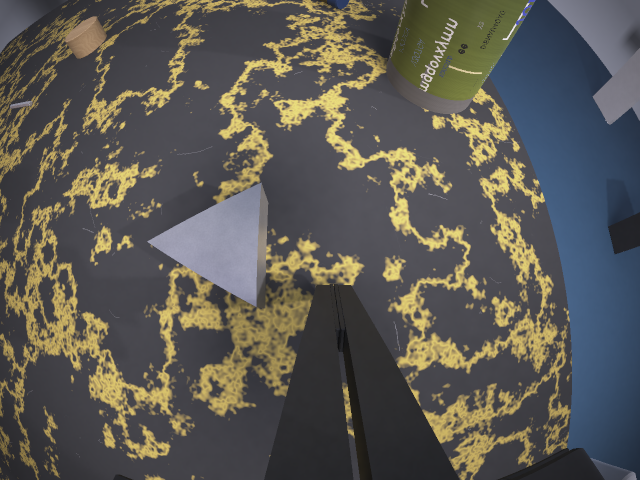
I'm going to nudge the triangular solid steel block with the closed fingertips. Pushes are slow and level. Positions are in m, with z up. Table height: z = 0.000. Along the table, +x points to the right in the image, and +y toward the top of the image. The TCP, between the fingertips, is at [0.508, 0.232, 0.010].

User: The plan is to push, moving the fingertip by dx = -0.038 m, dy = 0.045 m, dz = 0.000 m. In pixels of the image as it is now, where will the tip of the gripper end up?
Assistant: [255, 200]

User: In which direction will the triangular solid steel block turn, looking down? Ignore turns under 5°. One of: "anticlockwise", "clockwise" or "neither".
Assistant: anticlockwise
